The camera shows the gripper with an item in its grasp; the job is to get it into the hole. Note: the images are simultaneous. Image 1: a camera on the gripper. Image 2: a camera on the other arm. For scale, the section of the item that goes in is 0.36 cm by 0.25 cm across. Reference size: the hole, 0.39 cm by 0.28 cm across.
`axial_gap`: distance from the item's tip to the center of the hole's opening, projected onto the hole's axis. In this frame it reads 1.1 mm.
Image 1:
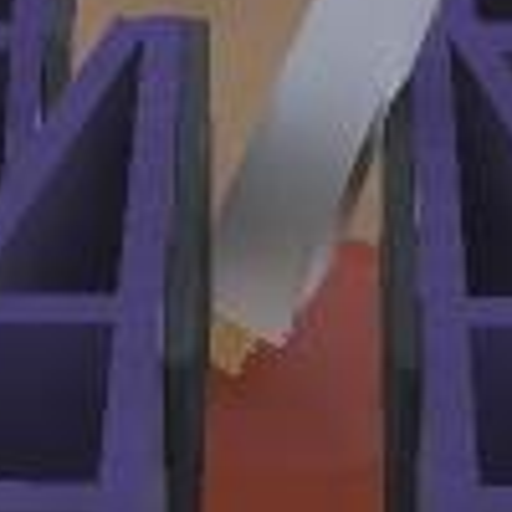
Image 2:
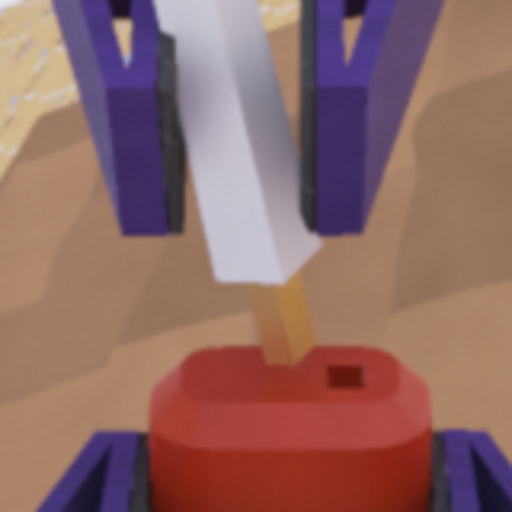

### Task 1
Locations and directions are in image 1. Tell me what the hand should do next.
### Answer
Tilt the item's rear end 12° left, pivoting on its leading end. Turn it 28° counterclockwise, as seen from its rear end. Shift the item 4.0 mm left and 1.9 mm to the far side. Then guide it straight in.
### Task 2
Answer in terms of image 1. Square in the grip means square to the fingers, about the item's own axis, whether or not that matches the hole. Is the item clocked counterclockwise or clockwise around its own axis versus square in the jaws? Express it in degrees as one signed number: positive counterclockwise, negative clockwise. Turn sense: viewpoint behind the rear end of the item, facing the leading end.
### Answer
-28
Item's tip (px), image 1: x=230, y=342
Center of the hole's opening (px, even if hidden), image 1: x=157, y=324
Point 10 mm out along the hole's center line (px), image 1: x=149, y=239
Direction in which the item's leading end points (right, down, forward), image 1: [-0.19, 0.52, 0.83]
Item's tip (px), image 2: x=291, y=354
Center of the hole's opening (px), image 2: x=345, y=375
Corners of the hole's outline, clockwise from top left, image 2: x=327, y=364, x=363, y=363, x=364, y=387, x=327, y=387
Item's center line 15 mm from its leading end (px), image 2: x=248, y=175
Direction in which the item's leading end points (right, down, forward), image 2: [0.22, 0.84, 0.49]
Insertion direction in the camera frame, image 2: [0.01, 0.86, 0.50]
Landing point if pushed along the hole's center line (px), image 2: x=291, y=366
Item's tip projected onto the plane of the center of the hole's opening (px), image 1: x=231, y=350
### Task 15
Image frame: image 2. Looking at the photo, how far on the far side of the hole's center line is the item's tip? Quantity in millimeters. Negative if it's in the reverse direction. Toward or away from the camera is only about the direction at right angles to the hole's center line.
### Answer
1.5
